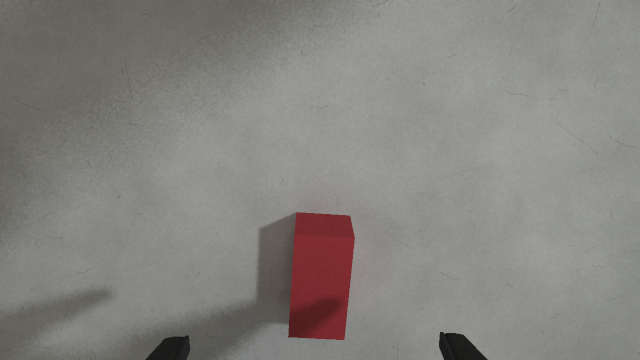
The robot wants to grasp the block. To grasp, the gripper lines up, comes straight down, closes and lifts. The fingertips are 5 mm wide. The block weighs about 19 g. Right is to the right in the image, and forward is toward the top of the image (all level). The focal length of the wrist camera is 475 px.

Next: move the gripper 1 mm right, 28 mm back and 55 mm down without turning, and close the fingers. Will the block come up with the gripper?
Yes.

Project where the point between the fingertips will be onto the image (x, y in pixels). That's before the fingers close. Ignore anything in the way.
(317, 315)

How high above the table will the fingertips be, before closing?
12 mm

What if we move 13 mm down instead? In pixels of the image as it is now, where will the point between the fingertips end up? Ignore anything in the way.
(314, 314)

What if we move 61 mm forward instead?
(314, 127)

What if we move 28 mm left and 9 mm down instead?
(220, 322)

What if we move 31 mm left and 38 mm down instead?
(227, 274)

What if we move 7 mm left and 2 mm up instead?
(290, 344)

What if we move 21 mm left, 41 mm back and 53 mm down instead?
(264, 347)

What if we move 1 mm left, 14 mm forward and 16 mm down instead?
(310, 268)
